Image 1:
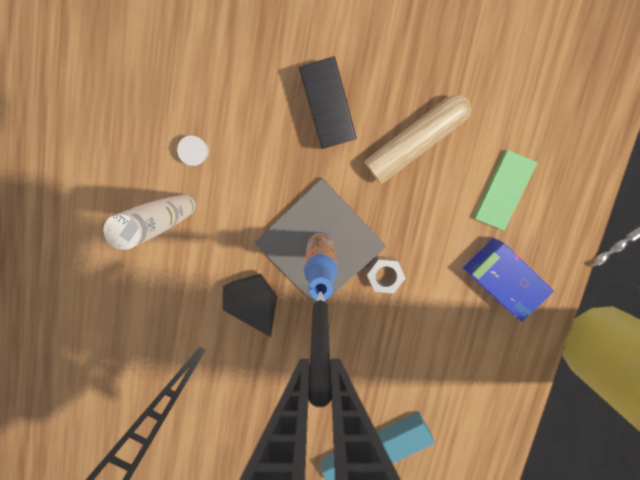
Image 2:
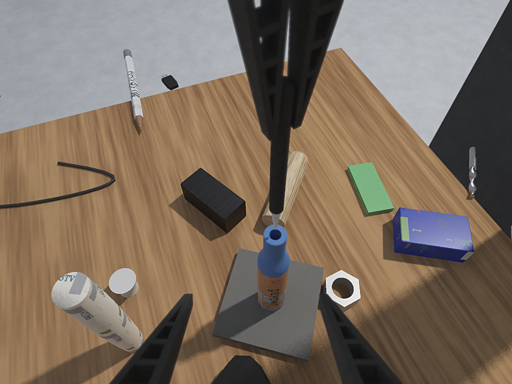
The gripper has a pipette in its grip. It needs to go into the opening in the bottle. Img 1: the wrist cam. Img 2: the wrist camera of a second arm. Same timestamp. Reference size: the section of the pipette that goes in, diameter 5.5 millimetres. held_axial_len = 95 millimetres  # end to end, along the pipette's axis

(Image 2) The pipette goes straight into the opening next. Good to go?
Yes. It's lined up and straight, so slide it straight in.
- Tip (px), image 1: [320, 292]
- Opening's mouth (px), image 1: [320, 289]
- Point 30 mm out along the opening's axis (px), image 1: [320, 310]
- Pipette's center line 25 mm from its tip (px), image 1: [320, 310]
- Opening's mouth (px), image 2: [275, 234]
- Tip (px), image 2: [275, 228]
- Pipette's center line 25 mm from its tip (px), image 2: [276, 202]
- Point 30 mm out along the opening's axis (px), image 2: [277, 204]
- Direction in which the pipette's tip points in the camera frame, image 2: [0.02, 0.57, 0.82]
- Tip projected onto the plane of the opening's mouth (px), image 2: [274, 234]
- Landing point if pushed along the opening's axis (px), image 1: [320, 288]
